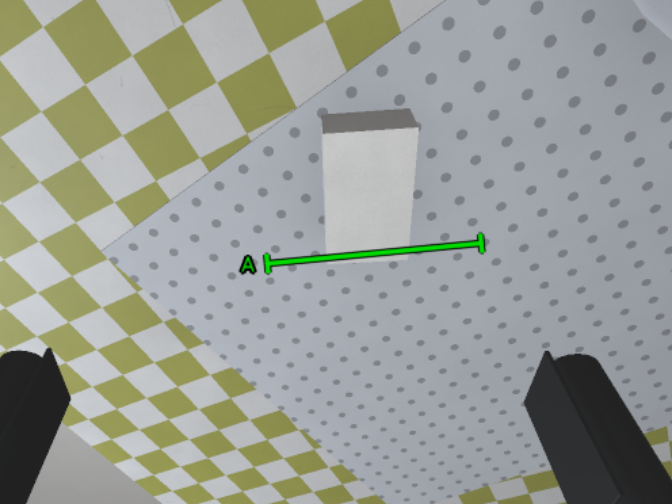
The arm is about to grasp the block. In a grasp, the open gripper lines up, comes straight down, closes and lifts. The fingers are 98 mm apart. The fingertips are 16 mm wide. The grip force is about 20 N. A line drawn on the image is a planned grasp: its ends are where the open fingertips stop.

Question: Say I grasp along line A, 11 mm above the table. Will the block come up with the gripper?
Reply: Yes.
